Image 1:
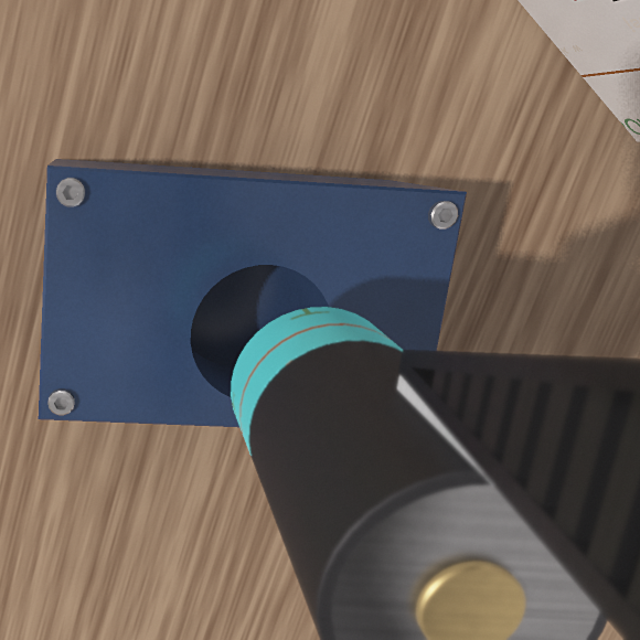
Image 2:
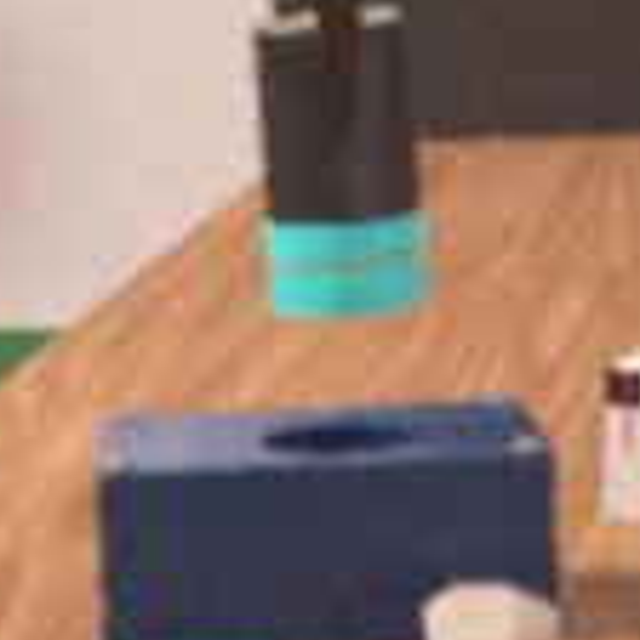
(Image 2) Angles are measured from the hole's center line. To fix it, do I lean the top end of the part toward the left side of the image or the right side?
Right side
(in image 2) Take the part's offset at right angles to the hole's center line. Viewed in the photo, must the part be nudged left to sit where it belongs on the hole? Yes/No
Yes
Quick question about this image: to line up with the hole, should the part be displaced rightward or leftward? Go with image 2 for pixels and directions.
It should be displaced leftward.
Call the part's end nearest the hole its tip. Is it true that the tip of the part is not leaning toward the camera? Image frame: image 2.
Yes
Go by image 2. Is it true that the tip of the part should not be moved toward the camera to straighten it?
No
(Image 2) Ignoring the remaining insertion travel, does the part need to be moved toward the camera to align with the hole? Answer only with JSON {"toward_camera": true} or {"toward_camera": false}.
{"toward_camera": false}
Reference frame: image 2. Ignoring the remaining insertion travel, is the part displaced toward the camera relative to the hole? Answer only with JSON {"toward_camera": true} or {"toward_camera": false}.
{"toward_camera": true}
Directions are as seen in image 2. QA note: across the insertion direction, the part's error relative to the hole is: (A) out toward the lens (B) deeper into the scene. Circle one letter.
A
